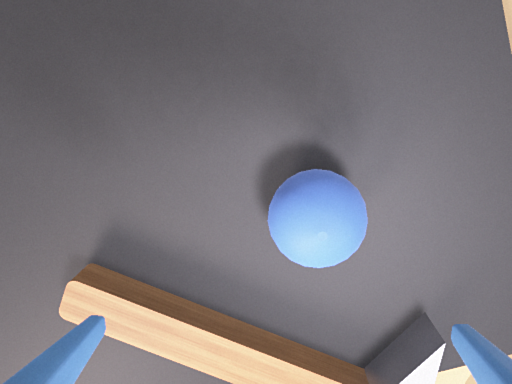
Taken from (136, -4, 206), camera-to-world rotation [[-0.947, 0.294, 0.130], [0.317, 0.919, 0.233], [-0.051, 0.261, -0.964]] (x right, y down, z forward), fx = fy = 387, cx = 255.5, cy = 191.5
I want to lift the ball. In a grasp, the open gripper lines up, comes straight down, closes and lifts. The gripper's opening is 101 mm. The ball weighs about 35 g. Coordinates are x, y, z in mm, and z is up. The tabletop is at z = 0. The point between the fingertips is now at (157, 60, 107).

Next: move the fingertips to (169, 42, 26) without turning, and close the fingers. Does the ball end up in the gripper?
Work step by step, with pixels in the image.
Open fingertips: (138, 201) and (345, 203)
Their height above the table: 26 mm
Way in: a finger hits the ball at (352, 218).
Answer: No.
